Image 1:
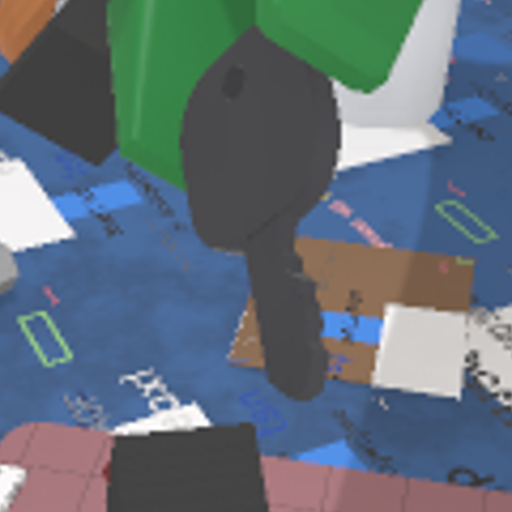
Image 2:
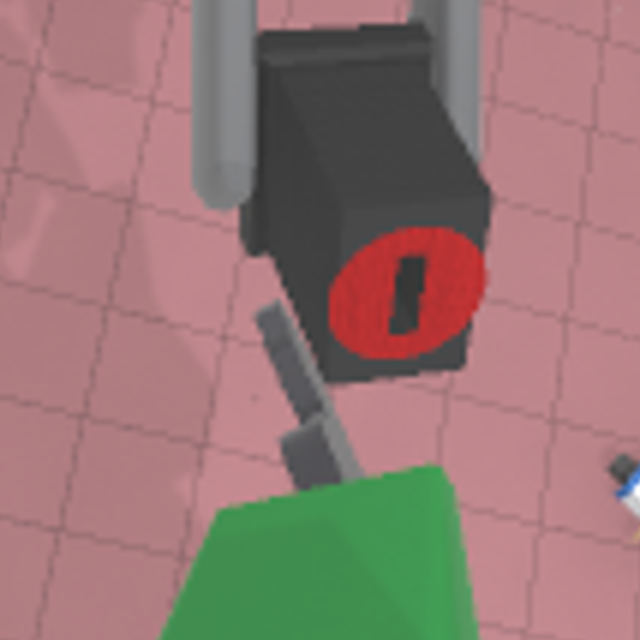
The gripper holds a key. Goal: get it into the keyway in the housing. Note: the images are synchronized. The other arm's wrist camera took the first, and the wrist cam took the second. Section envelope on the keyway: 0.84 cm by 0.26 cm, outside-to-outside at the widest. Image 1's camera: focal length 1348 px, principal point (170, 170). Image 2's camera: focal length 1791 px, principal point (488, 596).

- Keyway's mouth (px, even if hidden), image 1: (175, 464)
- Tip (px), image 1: (306, 395)
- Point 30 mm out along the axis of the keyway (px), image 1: (138, 192)
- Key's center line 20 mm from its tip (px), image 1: (270, 214)
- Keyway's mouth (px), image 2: (407, 294)
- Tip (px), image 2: (273, 314)
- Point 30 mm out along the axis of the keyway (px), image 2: (536, 555)
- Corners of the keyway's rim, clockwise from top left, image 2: (398, 255), (429, 252), (417, 332), (387, 335)
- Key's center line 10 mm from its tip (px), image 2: (309, 400)
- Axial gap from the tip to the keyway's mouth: 4.3 mm
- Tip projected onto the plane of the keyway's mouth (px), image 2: (258, 280)
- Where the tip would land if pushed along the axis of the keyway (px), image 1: (314, 438)
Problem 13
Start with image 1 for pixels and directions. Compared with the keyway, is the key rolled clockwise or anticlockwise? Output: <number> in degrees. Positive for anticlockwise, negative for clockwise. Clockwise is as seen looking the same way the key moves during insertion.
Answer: 28
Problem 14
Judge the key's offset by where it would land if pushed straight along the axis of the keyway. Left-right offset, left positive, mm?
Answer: -13.3 mm
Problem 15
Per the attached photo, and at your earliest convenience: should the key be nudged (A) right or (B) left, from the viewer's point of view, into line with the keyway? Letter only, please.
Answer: B
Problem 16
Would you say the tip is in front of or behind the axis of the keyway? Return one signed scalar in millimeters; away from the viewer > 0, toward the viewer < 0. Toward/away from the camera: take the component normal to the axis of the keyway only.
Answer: -0.9
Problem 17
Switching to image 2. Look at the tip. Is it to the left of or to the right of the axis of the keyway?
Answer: Left
